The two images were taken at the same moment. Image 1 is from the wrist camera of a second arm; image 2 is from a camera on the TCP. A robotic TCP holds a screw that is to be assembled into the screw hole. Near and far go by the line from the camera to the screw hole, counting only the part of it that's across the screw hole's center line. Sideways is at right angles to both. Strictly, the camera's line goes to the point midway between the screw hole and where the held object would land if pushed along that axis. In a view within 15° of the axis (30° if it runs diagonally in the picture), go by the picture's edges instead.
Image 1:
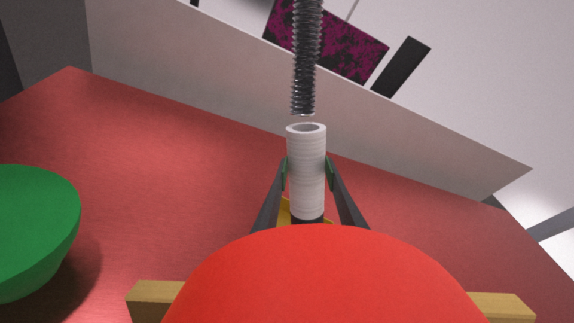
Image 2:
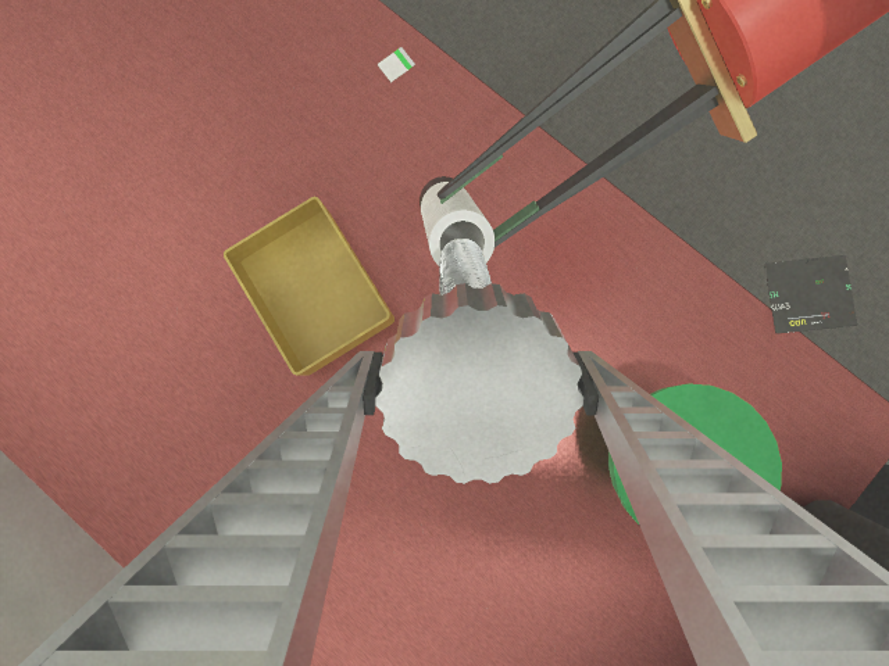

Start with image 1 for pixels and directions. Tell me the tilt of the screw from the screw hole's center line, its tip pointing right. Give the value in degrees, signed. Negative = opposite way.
-5
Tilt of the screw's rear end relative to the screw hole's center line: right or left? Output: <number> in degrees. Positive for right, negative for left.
5
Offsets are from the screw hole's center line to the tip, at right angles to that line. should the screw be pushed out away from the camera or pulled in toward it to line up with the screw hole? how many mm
pulled in toward the camera, 4 mm
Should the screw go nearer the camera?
Yes
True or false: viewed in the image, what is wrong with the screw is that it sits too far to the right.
False
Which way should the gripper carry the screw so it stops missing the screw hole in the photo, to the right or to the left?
It should carry it to the right.
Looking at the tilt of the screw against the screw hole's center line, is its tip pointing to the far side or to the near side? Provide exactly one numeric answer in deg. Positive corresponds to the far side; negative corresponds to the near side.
-3
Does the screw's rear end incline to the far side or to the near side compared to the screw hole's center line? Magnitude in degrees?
3 degrees to the far side
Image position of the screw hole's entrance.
(305, 127)
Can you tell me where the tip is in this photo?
(301, 114)
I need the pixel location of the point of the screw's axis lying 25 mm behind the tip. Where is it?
(304, 78)
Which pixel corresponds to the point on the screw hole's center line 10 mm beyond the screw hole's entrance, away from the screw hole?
(305, 114)
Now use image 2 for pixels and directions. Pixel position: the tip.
(461, 259)
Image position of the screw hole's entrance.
(462, 243)
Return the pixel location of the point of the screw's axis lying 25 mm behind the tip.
(463, 276)
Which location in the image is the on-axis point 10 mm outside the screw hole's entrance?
(465, 249)
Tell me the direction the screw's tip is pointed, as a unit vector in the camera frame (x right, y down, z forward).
[0.00, -0.41, 0.91]
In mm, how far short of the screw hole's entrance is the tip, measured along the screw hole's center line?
9 mm
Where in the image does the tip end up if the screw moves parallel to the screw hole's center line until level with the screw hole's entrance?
(459, 252)
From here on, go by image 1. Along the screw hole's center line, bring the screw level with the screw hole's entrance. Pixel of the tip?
(302, 126)
